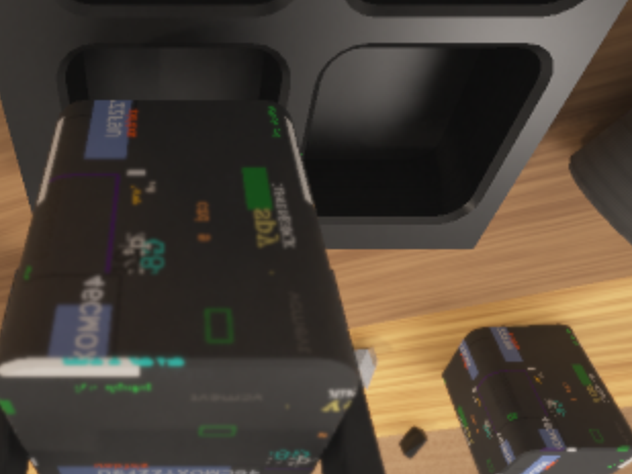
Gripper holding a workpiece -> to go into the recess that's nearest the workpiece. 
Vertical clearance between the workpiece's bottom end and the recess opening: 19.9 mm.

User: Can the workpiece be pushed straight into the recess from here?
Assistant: Yes. It's lined up and straight, so guide it straight in.
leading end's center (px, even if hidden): (174, 193)
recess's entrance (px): (173, 148)
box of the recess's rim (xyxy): [58, 51, 288, 220]
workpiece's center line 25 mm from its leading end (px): (174, 265)
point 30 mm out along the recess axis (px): (173, 220)
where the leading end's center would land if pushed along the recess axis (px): (174, 147)
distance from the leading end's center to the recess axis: 0.2 mm
